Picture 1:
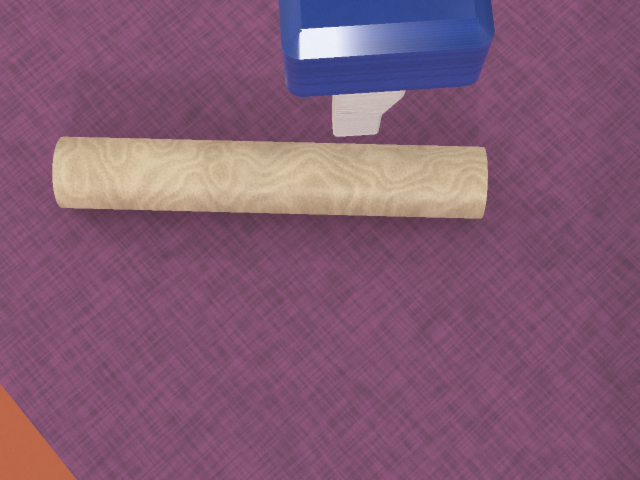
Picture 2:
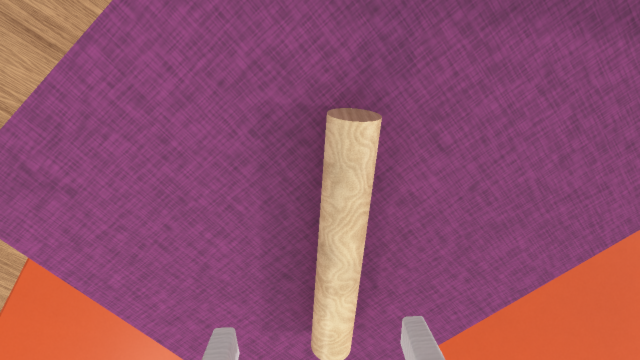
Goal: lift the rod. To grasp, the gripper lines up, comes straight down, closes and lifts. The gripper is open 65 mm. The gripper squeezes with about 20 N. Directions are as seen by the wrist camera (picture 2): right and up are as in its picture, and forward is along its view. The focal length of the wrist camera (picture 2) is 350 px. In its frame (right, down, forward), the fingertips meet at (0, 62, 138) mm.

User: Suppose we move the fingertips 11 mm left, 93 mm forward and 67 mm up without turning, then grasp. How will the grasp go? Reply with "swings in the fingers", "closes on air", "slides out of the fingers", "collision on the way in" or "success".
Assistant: collision on the way in

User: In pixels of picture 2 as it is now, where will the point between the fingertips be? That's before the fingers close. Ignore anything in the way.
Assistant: (303, 172)

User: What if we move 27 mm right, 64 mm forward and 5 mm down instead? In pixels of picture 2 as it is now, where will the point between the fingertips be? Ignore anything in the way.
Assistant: (366, 295)

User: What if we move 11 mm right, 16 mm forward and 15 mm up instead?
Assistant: (344, 286)

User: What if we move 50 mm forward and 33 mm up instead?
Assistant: (319, 233)

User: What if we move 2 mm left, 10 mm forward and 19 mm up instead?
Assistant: (315, 280)

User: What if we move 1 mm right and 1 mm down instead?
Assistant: (322, 338)

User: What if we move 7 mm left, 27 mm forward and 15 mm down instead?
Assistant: (306, 343)

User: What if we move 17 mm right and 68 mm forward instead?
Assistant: (348, 284)
